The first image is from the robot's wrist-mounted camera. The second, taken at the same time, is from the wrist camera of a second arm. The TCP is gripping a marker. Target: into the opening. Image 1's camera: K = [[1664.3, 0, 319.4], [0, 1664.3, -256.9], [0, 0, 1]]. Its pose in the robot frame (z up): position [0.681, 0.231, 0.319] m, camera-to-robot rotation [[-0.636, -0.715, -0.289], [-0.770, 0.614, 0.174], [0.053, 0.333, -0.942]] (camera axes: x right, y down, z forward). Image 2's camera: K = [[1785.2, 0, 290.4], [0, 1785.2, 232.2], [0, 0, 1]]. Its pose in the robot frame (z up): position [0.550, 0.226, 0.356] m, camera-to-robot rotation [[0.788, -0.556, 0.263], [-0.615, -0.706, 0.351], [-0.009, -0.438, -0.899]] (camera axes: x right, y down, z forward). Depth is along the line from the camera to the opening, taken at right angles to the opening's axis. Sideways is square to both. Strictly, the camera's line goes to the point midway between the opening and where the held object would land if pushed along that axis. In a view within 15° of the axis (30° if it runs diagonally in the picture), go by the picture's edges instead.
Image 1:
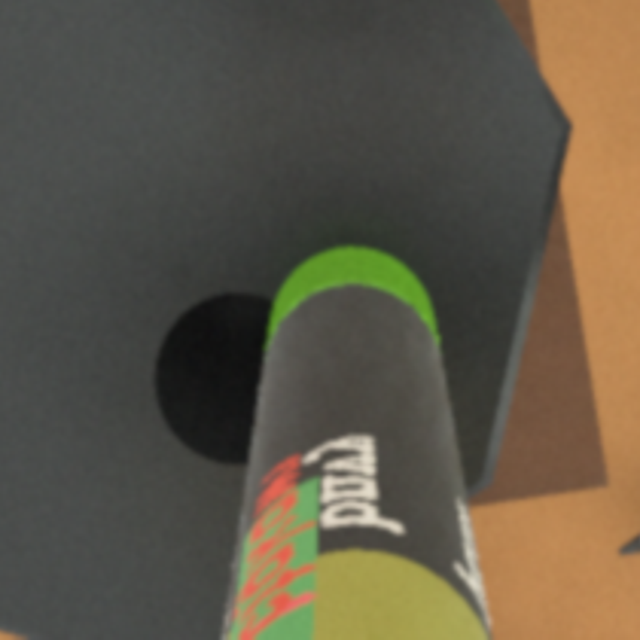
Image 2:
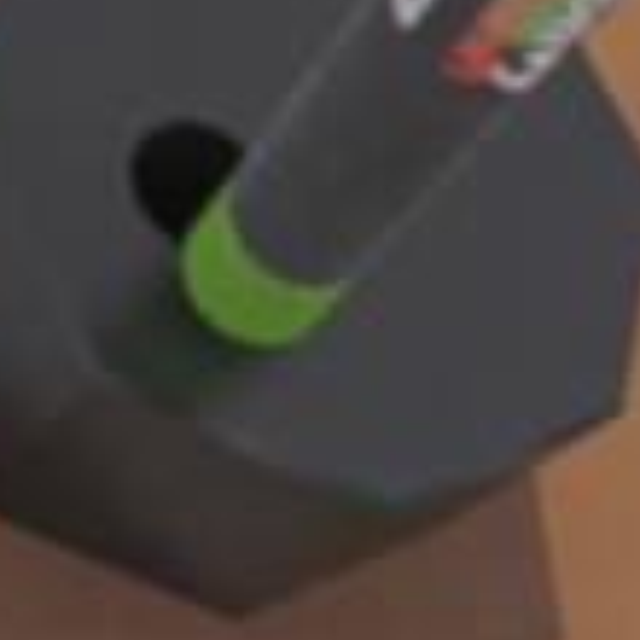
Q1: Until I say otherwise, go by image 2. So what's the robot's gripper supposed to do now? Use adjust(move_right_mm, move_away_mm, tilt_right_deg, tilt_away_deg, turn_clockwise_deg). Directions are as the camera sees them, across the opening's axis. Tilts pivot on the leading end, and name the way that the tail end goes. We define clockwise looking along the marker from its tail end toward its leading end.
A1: adjust(-10.6, 6.3, 3, 2, 0)
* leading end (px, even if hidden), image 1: (352, 327)
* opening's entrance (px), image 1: (237, 378)
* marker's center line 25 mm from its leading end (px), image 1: (353, 419)
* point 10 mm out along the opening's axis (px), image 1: (230, 407)
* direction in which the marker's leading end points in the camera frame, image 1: [0.02, 0.06, 1.00]
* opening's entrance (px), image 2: (199, 185)
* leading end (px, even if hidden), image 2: (251, 278)
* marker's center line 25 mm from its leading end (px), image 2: (348, 161)
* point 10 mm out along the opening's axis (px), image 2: (238, 140)
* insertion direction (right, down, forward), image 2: [-0.43, 0.44, 0.79]
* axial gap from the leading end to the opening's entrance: 2.4 mm
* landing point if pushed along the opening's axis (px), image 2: (241, 288)
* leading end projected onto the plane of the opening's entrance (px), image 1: (352, 321)
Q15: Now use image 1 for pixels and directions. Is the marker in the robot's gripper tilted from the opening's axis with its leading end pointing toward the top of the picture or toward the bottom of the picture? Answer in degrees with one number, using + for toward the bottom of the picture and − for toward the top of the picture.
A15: -3
